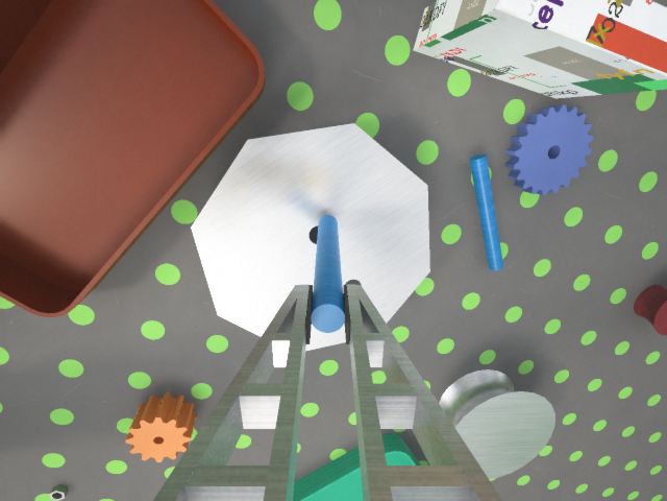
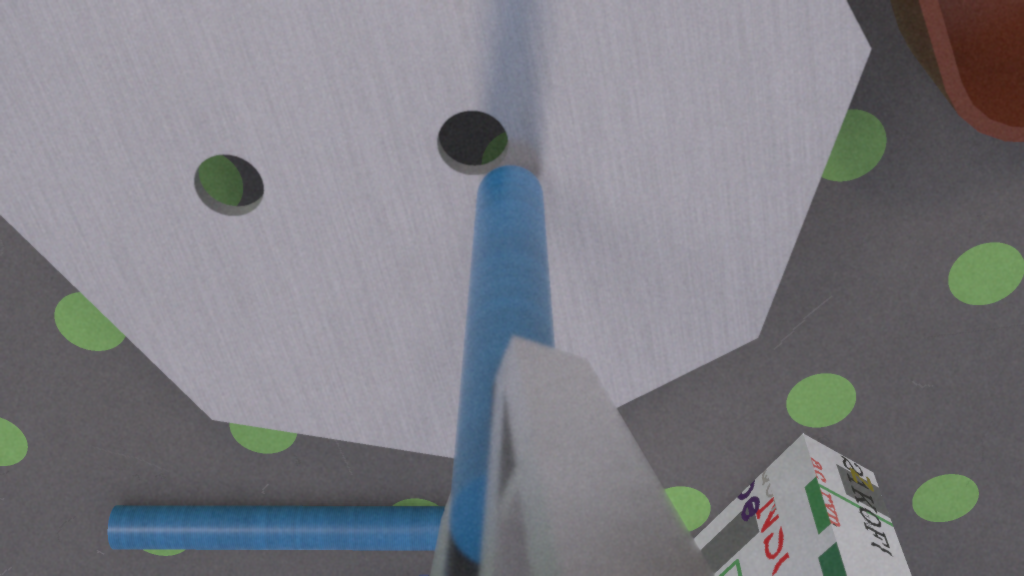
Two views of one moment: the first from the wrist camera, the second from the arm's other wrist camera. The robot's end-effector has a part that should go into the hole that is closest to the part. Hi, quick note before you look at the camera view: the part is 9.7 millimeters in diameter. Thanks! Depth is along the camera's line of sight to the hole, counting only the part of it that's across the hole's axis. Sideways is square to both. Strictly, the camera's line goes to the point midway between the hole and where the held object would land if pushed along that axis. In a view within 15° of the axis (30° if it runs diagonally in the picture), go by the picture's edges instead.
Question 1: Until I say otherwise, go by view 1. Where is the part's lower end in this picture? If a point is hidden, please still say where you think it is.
(327, 224)
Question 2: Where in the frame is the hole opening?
(318, 235)
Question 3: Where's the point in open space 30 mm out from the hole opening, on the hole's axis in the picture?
(328, 256)
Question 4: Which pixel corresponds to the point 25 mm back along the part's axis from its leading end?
(327, 243)
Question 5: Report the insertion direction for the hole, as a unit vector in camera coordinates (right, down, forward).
[-0.16, -0.35, 0.92]
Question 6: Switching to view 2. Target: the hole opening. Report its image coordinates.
(472, 143)
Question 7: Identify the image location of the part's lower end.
(510, 197)
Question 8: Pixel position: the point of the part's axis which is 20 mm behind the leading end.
(509, 247)
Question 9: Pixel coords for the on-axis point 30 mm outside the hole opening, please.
(463, 249)
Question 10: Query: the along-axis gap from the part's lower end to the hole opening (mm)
5
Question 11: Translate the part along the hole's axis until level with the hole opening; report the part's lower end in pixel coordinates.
(510, 181)
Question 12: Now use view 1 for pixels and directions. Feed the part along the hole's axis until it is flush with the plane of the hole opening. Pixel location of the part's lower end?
(326, 221)
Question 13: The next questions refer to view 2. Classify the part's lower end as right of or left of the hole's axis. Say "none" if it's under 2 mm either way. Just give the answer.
Right
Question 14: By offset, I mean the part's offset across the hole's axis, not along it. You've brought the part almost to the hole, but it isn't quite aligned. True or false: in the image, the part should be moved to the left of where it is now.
True
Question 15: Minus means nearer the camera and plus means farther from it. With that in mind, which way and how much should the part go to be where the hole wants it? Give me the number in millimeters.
-6 mm
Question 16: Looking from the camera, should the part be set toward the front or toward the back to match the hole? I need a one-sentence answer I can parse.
It should be set toward the front.
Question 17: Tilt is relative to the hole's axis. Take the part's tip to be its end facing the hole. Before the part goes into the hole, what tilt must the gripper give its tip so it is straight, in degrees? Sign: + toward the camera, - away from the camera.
+9.7°
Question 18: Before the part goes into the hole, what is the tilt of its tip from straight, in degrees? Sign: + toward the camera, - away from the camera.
-9.7°
